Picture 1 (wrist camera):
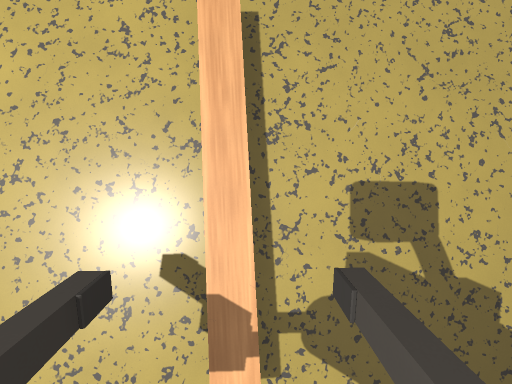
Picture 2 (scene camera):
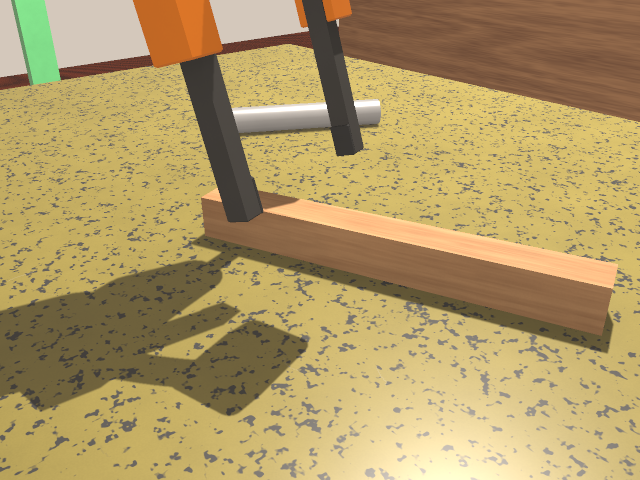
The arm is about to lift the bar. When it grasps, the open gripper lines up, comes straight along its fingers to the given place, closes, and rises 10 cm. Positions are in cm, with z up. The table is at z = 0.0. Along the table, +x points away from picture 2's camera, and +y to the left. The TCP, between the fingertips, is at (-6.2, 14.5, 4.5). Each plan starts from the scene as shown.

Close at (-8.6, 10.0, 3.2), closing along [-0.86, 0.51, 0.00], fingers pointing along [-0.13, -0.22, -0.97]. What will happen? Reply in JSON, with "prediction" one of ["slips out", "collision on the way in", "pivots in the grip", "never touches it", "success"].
{"prediction": "never touches it"}

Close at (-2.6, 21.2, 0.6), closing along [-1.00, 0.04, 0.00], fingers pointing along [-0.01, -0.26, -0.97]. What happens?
A finger catches its edge, and pushes it aside.

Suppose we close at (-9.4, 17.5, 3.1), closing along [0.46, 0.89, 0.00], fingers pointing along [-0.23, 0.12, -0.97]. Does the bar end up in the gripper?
No.

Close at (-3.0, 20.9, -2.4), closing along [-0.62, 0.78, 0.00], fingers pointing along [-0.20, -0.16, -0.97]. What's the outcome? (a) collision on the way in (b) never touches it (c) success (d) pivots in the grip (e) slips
a

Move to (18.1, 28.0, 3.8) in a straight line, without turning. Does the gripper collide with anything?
No

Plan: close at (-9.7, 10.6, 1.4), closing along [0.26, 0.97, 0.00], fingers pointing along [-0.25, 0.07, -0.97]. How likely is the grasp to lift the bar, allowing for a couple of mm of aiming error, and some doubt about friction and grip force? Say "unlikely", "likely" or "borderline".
unlikely

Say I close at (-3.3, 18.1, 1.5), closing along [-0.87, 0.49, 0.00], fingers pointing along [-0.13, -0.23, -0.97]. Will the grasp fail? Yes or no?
No

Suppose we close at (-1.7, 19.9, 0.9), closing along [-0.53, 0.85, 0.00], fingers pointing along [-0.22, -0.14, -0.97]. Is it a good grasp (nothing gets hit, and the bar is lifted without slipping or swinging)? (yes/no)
no
